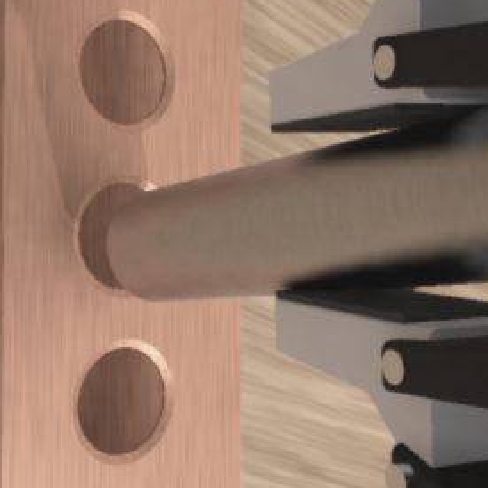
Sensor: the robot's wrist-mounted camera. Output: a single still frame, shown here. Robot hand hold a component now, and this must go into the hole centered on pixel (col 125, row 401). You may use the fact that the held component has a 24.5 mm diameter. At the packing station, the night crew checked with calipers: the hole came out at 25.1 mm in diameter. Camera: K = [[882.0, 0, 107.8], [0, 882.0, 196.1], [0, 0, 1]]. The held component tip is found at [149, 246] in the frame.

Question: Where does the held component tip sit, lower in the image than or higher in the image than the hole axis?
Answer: Higher
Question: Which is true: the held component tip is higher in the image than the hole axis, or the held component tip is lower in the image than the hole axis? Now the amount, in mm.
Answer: 35.3 mm higher
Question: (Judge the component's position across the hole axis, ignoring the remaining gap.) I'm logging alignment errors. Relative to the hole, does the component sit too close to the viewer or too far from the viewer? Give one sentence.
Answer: It sits too close to the viewer.
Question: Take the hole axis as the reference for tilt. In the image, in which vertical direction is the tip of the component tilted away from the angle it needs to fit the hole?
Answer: Down
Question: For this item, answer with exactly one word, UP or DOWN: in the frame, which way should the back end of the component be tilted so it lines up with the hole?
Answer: DOWN
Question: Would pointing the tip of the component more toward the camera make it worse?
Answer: No
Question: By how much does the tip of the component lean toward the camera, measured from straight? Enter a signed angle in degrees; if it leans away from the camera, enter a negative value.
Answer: -3.8°
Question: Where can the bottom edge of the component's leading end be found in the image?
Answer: [144, 292]
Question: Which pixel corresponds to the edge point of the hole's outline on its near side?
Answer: [80, 396]
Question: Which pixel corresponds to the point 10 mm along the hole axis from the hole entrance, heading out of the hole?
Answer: [151, 409]
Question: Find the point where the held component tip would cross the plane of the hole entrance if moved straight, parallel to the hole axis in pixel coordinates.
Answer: [117, 245]
